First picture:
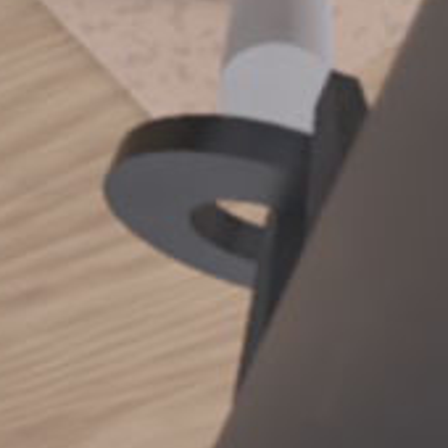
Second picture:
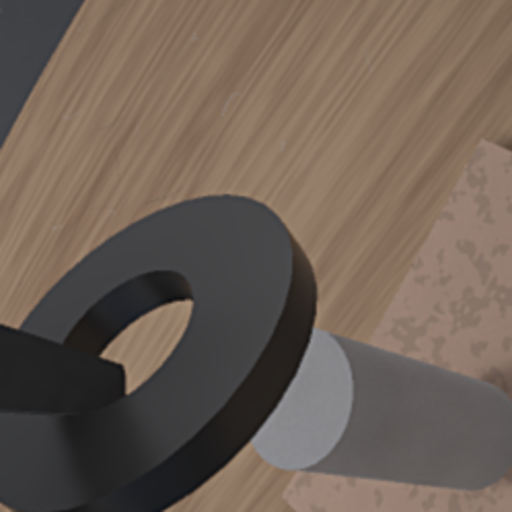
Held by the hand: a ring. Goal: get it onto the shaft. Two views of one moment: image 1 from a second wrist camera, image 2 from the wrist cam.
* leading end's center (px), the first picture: (271, 199)
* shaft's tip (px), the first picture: (276, 94)
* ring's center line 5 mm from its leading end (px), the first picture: (262, 231)
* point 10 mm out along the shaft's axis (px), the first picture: (274, 128)
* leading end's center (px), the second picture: (147, 368)
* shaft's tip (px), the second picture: (295, 397)
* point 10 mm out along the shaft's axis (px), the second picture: (246, 387)
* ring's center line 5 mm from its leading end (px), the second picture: (122, 343)
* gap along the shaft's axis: 27.2 mm
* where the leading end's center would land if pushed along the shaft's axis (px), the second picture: (293, 397)
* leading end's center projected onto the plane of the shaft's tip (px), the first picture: (278, 94)

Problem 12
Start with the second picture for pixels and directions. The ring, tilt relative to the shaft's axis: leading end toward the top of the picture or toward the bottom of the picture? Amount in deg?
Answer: 28.2 degrees down

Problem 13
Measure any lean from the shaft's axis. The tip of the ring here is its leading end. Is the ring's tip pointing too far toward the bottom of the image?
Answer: Yes

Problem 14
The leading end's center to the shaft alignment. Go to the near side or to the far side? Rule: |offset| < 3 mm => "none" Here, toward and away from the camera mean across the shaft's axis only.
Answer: none

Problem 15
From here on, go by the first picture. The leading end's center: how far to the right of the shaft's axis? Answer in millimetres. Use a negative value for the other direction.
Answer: 0.3
